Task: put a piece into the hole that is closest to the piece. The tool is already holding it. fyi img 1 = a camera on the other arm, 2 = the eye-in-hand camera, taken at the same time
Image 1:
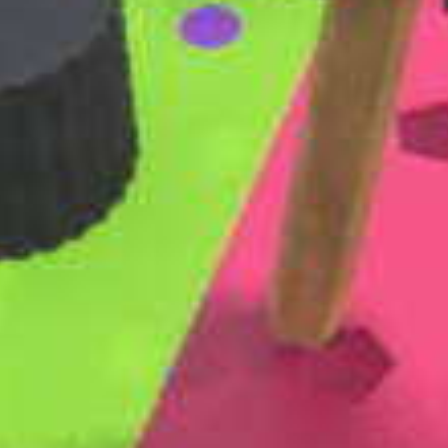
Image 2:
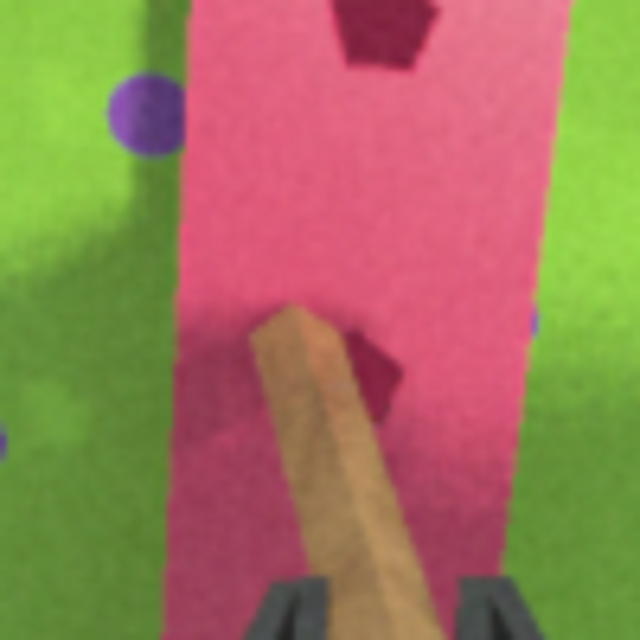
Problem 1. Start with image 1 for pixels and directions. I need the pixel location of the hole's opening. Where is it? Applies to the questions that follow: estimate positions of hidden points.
(346, 362)

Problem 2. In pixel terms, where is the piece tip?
(303, 319)

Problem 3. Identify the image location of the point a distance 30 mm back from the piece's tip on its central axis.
(350, 101)

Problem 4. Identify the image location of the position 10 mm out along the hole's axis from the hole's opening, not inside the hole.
(346, 292)

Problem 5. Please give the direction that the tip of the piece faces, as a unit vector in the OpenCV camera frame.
[-0.18, 0.62, 0.77]

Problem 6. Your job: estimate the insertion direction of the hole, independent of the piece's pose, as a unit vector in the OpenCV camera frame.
[-0.04, 0.65, 0.75]

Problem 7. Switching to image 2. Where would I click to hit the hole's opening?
(351, 381)

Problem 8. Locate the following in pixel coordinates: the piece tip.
(293, 345)

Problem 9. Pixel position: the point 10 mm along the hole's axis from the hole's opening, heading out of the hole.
(350, 429)

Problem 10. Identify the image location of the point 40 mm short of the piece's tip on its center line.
(359, 563)

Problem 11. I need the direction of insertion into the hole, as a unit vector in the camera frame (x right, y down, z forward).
[0.00, -0.47, 0.88]

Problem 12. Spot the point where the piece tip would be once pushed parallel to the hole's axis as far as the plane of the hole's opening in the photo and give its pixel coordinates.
(294, 342)

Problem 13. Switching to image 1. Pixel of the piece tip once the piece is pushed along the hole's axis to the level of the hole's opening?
(303, 323)

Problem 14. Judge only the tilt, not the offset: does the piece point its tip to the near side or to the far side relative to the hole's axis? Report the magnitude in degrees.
Far side, 2 degrees

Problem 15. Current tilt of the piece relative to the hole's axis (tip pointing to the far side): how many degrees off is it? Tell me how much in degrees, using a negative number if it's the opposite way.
2

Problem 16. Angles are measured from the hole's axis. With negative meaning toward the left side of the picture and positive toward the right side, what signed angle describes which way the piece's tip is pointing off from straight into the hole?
-8°

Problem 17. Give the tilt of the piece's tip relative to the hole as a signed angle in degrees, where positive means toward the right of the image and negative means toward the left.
-8°

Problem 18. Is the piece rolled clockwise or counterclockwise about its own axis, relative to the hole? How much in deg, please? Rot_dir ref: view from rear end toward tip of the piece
Counterclockwise, 5 degrees

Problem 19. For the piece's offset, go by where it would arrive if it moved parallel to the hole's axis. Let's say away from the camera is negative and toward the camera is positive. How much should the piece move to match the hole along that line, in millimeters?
+4.5 mm

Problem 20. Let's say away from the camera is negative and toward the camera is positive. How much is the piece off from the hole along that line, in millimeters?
-4.5 mm

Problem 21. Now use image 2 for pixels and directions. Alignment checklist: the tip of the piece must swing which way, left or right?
right

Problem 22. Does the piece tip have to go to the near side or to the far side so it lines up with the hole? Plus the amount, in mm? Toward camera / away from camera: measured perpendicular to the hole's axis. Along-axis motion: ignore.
Far side, 3.2 mm
